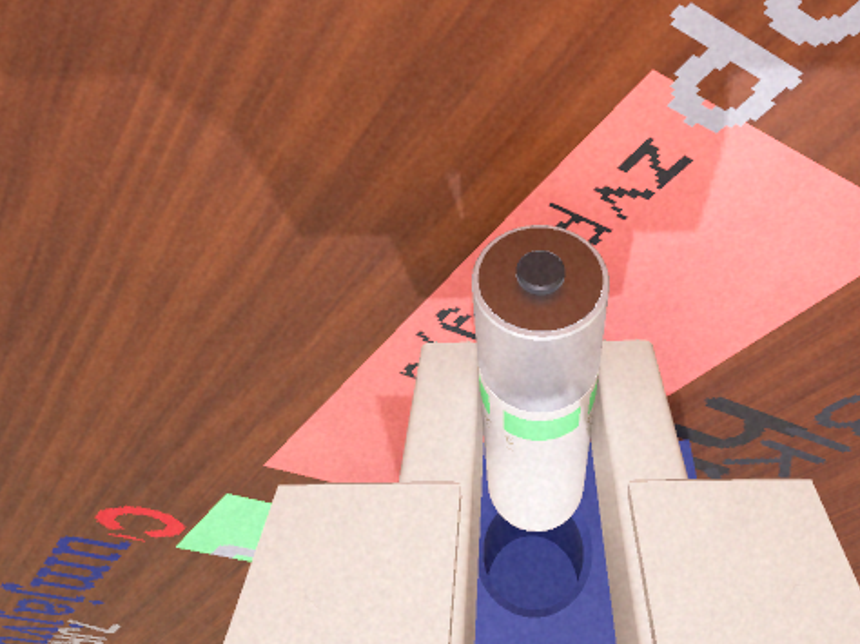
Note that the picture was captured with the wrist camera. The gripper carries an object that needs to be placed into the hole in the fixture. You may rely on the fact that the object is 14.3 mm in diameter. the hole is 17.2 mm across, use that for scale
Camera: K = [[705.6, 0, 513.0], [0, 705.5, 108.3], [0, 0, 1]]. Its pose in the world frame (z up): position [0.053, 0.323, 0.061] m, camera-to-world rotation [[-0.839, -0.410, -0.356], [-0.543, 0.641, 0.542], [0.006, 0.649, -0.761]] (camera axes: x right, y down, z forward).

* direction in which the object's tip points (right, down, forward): [0.01, 0.76, 0.65]
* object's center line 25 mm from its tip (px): [537, 396]
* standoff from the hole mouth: 25 mm
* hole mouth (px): [533, 547]

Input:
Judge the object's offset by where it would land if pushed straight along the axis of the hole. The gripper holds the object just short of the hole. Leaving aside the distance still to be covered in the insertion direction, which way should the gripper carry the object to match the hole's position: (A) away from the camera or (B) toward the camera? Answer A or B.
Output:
B

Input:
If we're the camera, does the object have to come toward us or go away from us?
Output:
toward us
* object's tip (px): [535, 479]

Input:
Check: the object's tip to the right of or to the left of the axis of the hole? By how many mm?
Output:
0 mm
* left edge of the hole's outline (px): [483, 544]

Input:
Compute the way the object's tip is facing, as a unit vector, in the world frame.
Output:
[-0.55, 0.83, 0.00]

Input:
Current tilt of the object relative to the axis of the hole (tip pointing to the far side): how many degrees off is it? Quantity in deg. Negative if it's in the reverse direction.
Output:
0
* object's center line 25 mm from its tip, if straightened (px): [537, 396]

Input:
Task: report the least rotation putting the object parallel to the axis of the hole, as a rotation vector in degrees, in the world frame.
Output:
[0, 0, 0]
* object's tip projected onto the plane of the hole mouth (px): [534, 539]
